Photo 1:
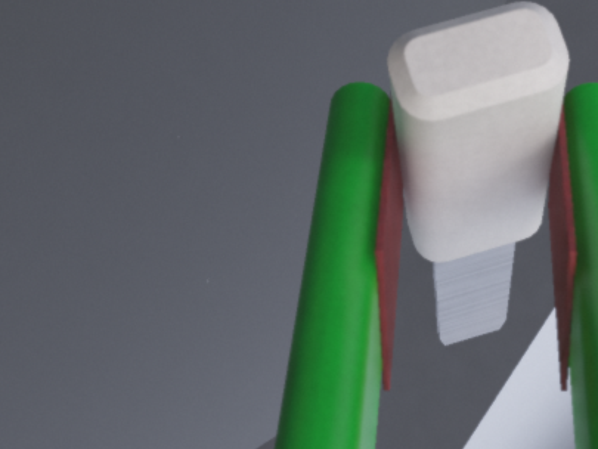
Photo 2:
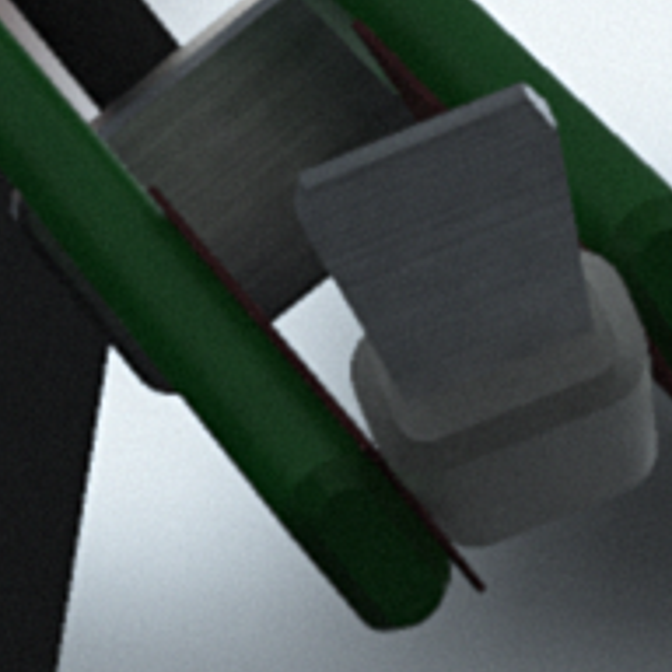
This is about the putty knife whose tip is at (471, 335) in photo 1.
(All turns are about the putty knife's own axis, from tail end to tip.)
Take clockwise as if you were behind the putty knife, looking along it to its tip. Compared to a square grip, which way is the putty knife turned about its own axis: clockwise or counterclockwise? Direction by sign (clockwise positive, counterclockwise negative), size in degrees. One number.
-17.4
